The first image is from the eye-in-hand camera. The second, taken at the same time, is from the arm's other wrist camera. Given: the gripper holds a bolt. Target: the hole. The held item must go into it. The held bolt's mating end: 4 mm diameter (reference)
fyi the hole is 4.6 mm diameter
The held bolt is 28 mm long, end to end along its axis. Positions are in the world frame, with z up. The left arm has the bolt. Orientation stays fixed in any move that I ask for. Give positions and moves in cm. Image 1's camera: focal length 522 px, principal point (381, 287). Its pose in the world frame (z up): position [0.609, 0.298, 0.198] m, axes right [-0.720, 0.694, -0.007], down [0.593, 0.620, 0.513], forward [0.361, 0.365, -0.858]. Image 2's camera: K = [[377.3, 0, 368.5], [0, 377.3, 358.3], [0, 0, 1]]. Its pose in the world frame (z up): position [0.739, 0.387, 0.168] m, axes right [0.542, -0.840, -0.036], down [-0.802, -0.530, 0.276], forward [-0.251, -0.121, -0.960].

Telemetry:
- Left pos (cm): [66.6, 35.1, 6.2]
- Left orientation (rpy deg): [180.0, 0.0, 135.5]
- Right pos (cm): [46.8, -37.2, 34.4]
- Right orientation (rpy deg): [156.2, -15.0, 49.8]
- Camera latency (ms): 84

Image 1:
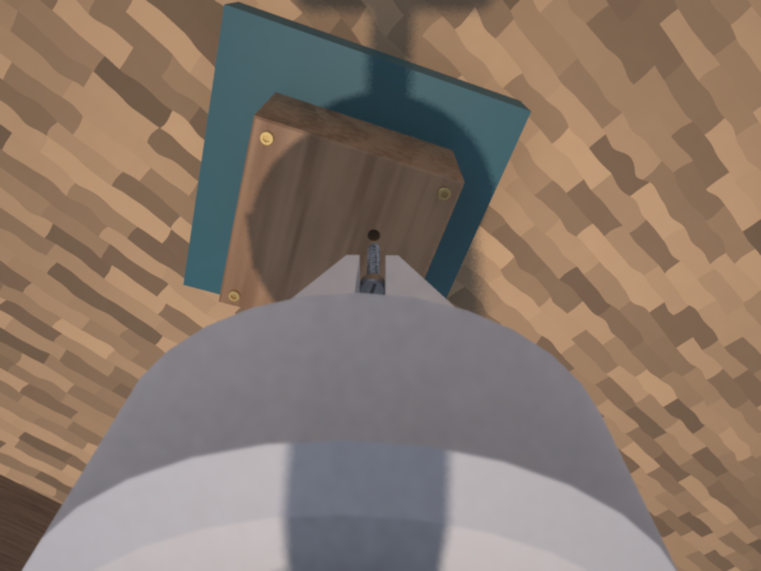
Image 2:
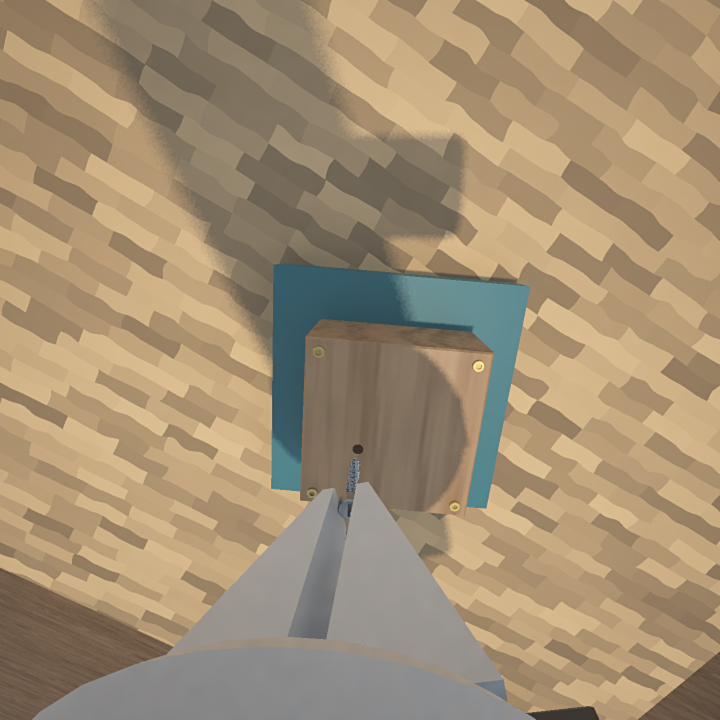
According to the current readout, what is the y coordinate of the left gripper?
35.1
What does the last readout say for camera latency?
84 ms
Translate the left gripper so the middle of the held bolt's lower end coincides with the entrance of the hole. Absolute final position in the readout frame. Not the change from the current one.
[66.6, 35.1, 5.2]
